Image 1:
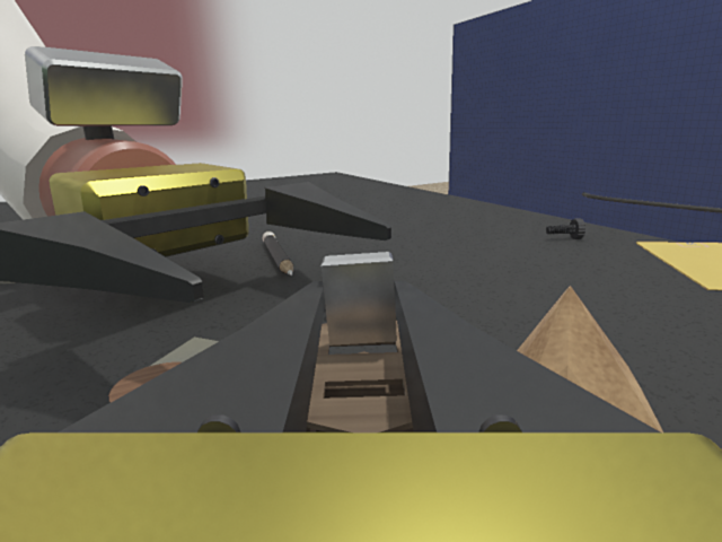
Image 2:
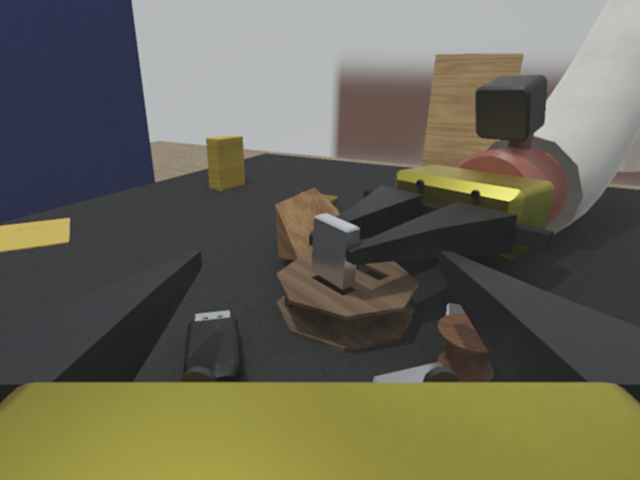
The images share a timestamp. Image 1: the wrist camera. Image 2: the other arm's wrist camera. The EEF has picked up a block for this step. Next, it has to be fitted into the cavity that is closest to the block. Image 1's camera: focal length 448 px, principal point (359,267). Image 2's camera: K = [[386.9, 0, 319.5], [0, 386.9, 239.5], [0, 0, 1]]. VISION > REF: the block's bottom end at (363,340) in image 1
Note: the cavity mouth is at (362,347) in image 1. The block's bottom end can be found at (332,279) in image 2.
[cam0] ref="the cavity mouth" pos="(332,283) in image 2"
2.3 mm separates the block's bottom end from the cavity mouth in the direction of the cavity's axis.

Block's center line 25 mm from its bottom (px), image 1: (357,264)
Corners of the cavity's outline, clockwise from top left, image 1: (329,342), (395,339), (398,352), (327,354)
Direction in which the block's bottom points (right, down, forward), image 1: [0.07, 0.95, 0.31]
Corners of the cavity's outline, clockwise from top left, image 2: (310,277), (323,272), (356,290), (343,295)
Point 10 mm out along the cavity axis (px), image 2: (333,263)
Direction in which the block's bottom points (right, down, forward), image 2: [-0.05, 0.92, 0.39]
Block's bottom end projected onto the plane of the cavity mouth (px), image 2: (332,283)
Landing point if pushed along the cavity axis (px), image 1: (363,346)
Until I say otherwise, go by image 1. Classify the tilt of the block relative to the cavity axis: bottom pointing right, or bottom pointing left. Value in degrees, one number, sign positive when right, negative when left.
2.2
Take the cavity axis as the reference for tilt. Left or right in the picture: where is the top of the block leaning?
Left
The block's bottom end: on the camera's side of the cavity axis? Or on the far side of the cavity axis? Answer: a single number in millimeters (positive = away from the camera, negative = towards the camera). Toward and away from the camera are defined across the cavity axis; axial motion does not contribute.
0.2
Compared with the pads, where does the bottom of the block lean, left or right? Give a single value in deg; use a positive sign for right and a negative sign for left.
4.1
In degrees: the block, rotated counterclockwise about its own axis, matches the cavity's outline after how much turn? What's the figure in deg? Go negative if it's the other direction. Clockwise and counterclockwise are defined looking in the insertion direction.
0.5
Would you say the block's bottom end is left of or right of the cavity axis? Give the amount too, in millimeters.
Right, 0.2 mm
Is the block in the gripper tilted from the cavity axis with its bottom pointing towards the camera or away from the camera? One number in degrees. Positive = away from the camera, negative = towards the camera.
-0.1
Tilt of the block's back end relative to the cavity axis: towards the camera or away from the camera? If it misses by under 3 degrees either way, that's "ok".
ok
